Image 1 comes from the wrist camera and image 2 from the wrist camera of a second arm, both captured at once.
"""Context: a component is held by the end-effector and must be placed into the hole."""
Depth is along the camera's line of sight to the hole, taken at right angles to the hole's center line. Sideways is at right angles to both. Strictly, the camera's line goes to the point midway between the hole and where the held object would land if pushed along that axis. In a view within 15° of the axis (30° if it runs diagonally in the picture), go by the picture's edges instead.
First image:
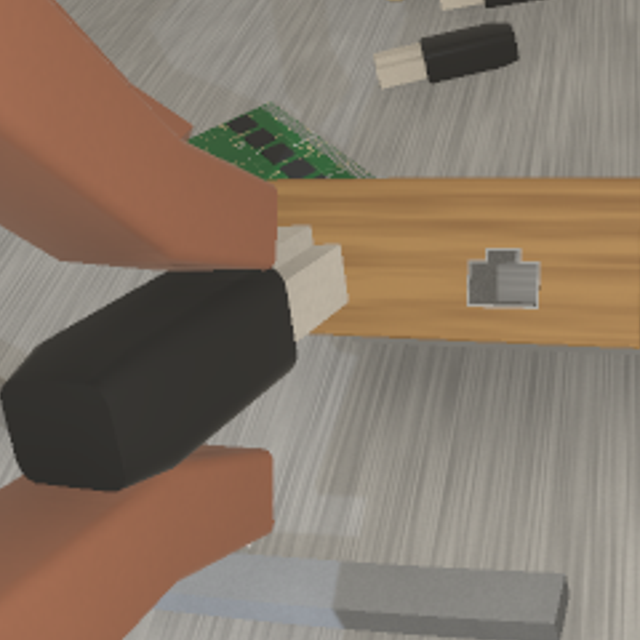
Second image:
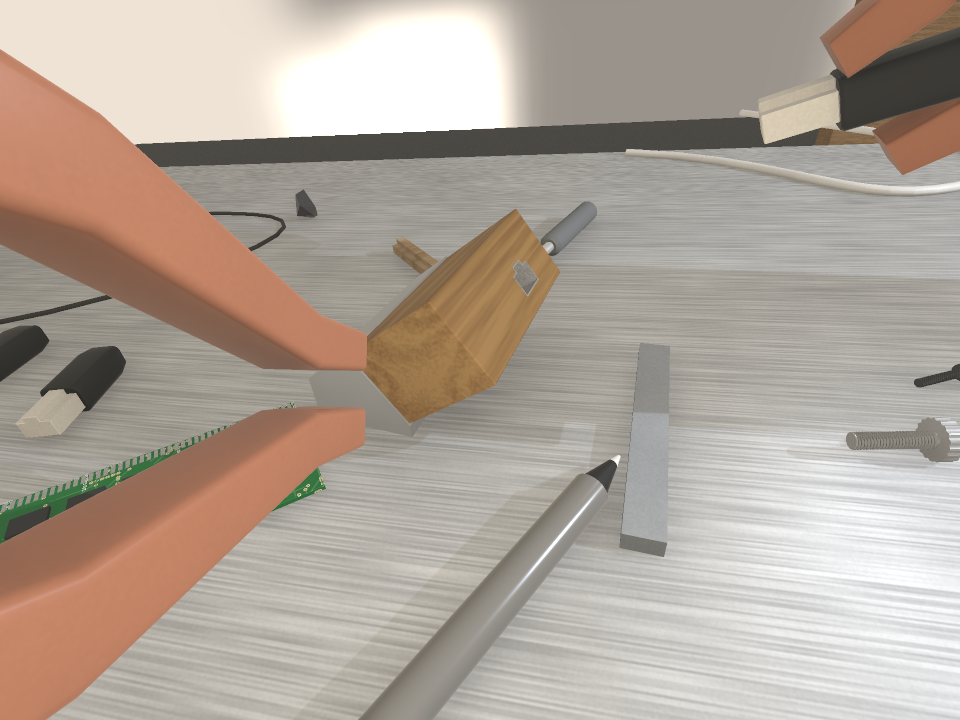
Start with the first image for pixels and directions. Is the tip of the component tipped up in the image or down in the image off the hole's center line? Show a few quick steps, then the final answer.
Tip at (298, 272)
30 mm back along its center line: (151, 373)
If it were straight, that would be at (140, 276)
The difference has a component of 98.0 px down in the image
At about 11.17 px/mm, that's 98.0 / 11.17 = 8.8 mm
Its tail end leans asin(8.8 / 30) = 17° that way, so its tip points up in the image
Answer: up
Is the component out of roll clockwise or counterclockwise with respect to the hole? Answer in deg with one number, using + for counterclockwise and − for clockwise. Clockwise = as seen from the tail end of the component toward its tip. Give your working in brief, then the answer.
Across its tip, its midline runs from (293, 235) to (304, 310)
Matched to the hole, that would run from (294, 234) to (303, 310)
So it's rolled about 1° counterclockwise
Answer: 1
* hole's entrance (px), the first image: (502, 284)
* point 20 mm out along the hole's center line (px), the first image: (462, 286)
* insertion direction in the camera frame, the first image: [0.29, -0.02, 0.96]
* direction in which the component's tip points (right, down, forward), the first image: [0.28, -0.32, 0.91]
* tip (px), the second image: (760, 124)
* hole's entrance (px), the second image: (526, 278)
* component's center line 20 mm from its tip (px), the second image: (862, 92)
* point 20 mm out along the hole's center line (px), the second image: (575, 248)
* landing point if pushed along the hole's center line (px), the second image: (522, 270)
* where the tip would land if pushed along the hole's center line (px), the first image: (510, 269)
